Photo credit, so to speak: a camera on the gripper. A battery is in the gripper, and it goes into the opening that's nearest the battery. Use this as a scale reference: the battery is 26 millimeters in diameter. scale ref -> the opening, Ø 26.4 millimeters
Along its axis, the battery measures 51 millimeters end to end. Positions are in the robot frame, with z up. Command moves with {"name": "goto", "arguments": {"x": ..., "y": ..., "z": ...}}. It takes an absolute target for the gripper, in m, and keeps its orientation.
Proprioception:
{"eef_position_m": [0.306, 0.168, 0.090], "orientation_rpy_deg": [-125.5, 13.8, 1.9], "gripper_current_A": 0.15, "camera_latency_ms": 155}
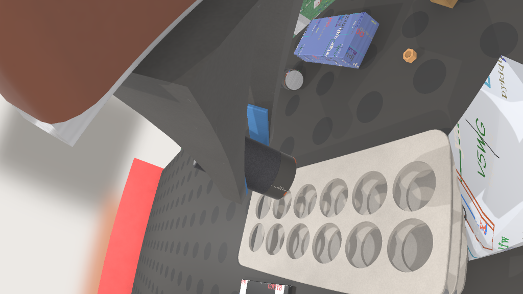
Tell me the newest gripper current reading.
0.15 A
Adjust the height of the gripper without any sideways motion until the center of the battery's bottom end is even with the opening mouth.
{"name": "goto", "arguments": {"x": 0.306, "y": 0.168, "z": 0.049}}
